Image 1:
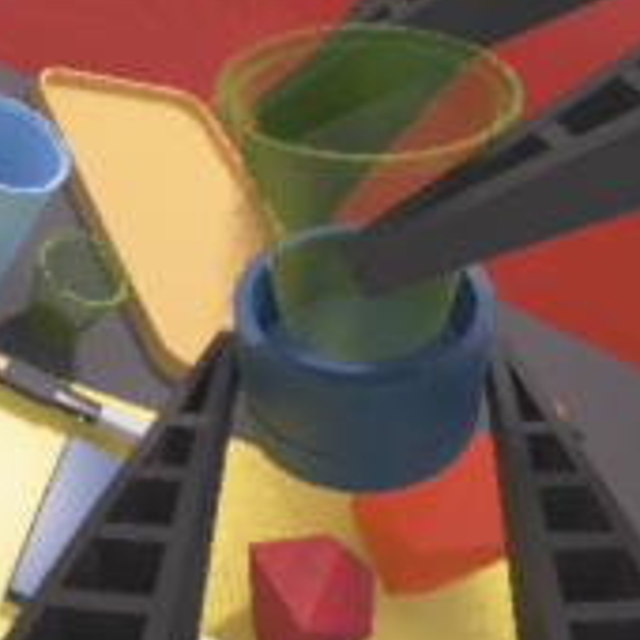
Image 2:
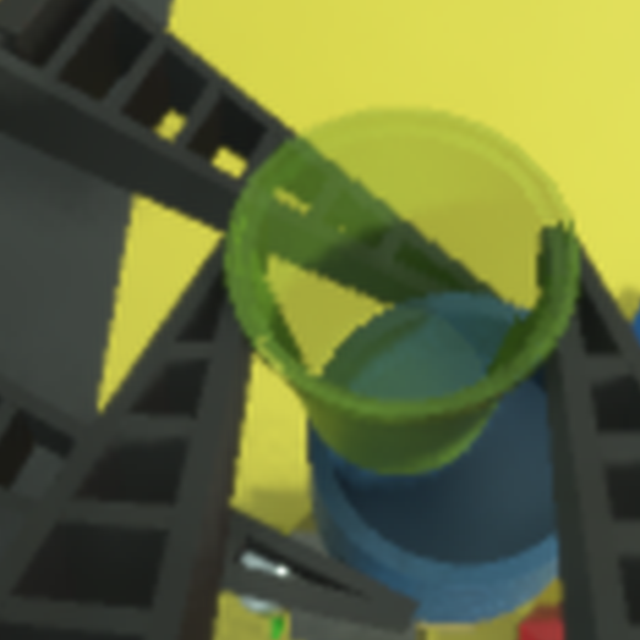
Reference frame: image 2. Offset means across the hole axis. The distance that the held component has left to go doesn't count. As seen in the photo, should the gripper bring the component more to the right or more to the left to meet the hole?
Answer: It should bring it more to the right.
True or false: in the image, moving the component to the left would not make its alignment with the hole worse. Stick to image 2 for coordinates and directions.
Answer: False
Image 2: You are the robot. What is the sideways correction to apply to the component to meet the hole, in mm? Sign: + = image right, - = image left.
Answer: +9.1 mm
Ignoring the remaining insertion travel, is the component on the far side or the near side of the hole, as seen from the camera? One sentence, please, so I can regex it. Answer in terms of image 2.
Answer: It is on the far side.
